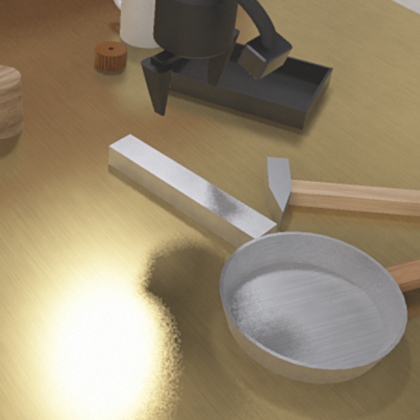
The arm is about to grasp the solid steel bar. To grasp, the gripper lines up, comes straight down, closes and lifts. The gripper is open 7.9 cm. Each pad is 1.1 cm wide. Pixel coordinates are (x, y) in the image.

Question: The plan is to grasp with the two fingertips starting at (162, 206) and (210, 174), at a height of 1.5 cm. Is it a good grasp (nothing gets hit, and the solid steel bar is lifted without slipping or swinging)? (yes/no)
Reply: yes
